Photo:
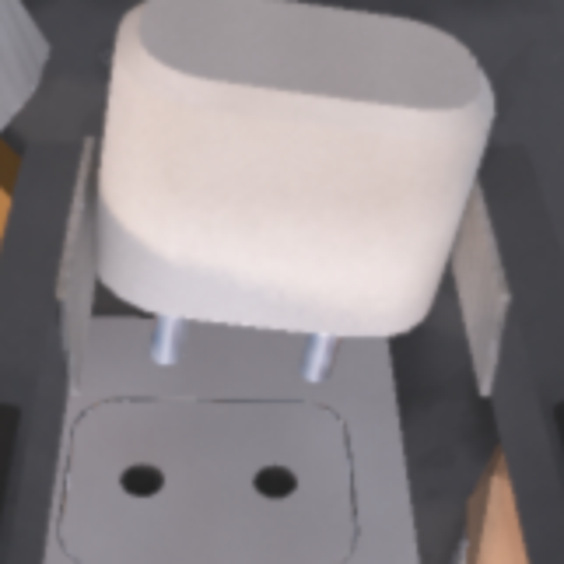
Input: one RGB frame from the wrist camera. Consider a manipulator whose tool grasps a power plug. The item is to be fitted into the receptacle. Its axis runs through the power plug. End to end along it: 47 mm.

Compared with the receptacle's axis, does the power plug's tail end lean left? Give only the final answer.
no
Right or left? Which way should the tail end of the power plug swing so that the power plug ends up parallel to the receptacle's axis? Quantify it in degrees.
left, 8.9°
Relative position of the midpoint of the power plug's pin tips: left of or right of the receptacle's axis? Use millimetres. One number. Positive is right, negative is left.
+4
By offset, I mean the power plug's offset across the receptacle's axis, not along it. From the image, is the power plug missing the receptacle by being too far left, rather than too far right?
No
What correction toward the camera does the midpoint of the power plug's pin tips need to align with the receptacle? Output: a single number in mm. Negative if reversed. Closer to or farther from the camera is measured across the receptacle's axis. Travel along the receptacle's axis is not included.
-2
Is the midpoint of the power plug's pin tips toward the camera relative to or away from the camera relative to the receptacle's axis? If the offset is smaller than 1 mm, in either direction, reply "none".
toward
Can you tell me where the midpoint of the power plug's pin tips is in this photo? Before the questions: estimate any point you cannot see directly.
[240, 364]
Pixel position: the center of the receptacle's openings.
[208, 481]
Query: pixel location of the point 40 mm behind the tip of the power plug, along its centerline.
[299, 103]
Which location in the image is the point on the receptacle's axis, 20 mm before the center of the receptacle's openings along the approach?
[205, 388]
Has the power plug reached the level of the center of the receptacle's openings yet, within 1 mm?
no
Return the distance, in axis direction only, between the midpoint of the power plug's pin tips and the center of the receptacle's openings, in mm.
27 mm
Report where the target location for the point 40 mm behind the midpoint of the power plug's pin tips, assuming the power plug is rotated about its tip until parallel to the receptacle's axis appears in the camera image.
[241, 99]
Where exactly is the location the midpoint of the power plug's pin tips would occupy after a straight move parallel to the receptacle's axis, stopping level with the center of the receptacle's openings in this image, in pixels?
[240, 492]
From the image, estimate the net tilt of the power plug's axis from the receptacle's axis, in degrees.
8.9°
